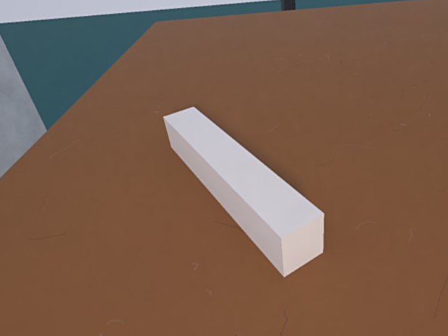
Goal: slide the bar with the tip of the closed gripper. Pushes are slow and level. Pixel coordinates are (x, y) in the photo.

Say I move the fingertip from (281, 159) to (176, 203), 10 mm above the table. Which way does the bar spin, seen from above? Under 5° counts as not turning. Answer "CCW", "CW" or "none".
CW
